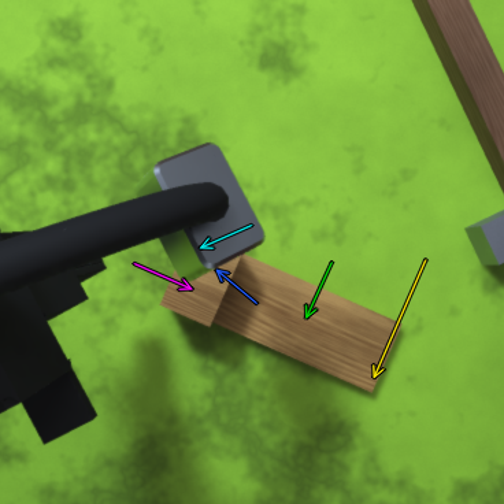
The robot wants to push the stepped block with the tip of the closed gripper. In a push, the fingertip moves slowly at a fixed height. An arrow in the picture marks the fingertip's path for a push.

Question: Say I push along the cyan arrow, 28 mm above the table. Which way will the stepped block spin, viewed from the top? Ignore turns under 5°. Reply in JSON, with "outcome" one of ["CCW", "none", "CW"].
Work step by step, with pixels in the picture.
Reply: The push goes from [251, 225] to [201, 247].
In the picture, it goes mostly left.
The center of mass is at [248, 297].
The push's line passes above the center of mass.
Pushing left, above the center of mass, turns it counterclockwise.
Answer: {"outcome": "CCW"}
